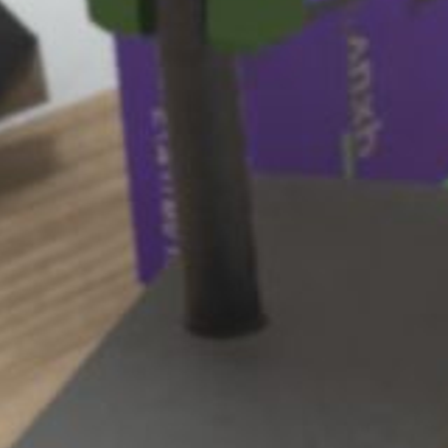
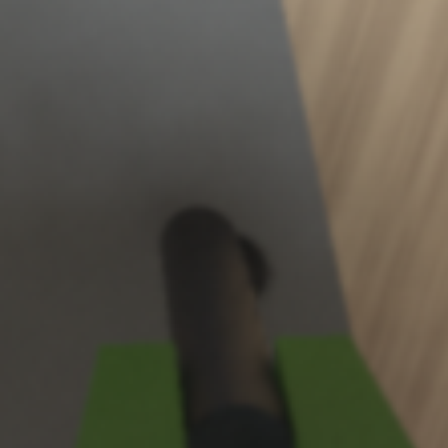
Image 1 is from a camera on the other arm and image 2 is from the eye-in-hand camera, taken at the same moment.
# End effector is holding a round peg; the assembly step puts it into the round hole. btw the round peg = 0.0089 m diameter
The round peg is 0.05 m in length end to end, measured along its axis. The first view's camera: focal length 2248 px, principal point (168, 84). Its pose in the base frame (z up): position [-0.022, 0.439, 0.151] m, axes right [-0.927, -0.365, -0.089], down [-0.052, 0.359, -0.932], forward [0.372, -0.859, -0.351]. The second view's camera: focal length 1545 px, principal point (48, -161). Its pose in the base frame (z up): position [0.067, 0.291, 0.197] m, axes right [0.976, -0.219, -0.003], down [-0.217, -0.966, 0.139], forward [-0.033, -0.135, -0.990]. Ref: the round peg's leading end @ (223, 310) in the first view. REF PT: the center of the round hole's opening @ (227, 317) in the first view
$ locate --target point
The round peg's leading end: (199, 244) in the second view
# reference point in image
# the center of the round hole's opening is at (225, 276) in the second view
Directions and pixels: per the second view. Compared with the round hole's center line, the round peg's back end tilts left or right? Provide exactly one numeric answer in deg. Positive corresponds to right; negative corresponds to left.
-1
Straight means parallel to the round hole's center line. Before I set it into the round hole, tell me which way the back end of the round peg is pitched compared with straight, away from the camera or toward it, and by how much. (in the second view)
Toward the camera by 4°
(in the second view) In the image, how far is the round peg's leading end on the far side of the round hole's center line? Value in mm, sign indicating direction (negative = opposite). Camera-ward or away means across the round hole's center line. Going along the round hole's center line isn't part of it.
-6.3
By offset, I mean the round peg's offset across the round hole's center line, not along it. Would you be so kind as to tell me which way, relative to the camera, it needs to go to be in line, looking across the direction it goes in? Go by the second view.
Away from the camera
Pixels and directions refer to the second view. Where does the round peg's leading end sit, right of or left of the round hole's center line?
Left
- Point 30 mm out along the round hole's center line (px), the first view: (206, 85)
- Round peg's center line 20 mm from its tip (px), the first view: (207, 157)
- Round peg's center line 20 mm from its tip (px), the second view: (212, 313)
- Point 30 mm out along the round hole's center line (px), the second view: (260, 407)
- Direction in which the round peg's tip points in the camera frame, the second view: [0.03, -0.08, 1.00]
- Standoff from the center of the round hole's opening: 4.3 mm
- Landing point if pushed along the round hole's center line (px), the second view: (195, 229)
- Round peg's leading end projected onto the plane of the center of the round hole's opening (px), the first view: (226, 342)
